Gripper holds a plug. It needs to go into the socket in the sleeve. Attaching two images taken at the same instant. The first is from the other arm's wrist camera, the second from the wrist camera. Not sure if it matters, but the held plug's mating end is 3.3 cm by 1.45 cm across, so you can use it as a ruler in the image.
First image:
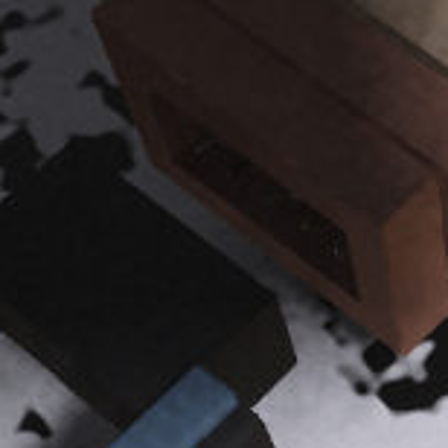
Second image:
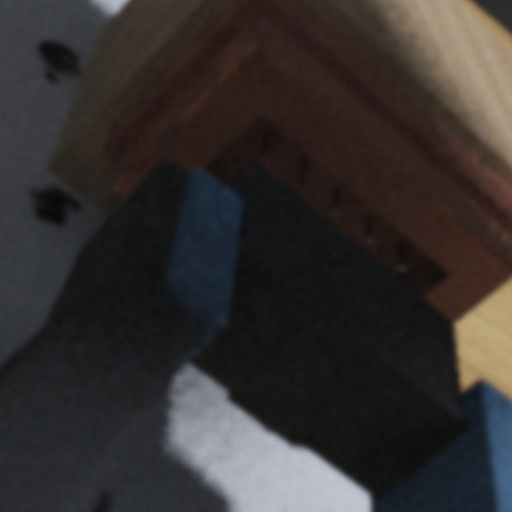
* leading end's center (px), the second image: [317, 280]
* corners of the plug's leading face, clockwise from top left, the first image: [74, 137], [278, 295], [299, 362], [110, 214]
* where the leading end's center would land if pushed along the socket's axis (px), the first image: [253, 193]
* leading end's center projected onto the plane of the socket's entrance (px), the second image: [319, 233]
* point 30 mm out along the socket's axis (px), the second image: [312, 375]
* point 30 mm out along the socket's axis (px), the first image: [69, 359]
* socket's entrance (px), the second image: [319, 233]
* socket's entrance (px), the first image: [252, 193]
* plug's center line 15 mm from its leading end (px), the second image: [314, 353]
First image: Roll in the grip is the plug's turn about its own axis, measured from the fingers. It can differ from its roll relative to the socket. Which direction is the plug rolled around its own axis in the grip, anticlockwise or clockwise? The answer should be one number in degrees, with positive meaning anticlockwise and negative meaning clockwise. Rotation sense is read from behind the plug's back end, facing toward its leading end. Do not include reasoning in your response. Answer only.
-3
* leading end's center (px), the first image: [188, 252]
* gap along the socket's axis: 10.9 mm
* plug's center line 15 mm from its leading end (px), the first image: [96, 336]
